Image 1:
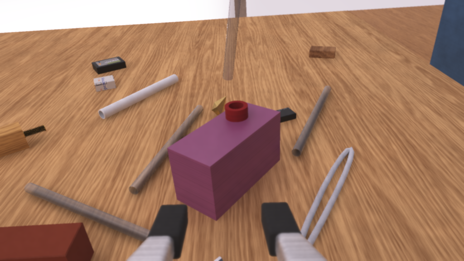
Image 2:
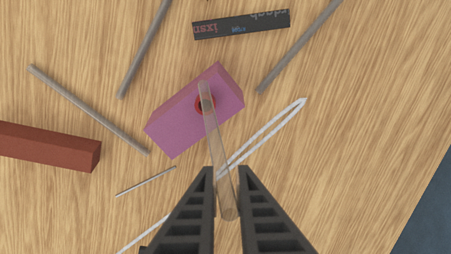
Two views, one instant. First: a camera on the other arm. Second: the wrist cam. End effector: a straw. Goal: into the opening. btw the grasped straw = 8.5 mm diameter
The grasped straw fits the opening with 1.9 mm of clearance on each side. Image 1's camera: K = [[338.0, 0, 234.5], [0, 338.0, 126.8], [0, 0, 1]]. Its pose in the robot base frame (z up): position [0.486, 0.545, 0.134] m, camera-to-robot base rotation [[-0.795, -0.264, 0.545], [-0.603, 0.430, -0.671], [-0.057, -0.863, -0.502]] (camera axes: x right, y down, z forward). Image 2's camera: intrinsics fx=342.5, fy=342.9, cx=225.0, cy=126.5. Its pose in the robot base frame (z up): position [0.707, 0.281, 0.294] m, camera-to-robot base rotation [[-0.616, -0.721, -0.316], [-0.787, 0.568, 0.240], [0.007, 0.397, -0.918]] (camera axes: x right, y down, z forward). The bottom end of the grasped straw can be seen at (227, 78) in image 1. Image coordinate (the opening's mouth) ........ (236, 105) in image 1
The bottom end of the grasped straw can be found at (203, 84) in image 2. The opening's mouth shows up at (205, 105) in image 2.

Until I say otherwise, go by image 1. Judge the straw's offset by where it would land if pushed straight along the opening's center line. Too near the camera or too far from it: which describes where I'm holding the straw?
Too far from it.
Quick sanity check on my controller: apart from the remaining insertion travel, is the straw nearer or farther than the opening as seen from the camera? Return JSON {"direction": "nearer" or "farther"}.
{"direction": "farther"}
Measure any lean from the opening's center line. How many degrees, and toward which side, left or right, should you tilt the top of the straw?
9 degrees, left
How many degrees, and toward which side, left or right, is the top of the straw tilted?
9 degrees, right
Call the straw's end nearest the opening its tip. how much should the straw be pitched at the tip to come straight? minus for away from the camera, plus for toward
+5°
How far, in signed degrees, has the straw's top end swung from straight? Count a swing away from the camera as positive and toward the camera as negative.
-5°
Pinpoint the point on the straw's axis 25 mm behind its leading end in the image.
(230, 49)
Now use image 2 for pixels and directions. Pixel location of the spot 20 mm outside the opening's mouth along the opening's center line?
(203, 114)
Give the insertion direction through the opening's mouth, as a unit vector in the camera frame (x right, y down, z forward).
[-0.01, -0.40, 0.92]
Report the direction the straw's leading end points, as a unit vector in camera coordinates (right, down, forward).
[-0.14, -0.49, 0.86]
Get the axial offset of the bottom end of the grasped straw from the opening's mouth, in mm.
14.6
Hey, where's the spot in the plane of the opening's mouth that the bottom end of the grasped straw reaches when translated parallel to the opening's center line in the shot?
(204, 79)
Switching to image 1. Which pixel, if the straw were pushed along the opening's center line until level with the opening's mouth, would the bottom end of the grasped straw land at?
(228, 94)
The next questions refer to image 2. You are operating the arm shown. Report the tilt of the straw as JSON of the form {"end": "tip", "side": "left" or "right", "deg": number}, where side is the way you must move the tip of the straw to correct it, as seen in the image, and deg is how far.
{"end": "tip", "side": "right", "deg": 9}
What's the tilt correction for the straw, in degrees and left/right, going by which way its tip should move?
9° right
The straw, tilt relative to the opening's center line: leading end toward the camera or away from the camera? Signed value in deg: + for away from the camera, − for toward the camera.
-5
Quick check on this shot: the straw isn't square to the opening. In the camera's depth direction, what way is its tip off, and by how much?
Toward the camera, 5°
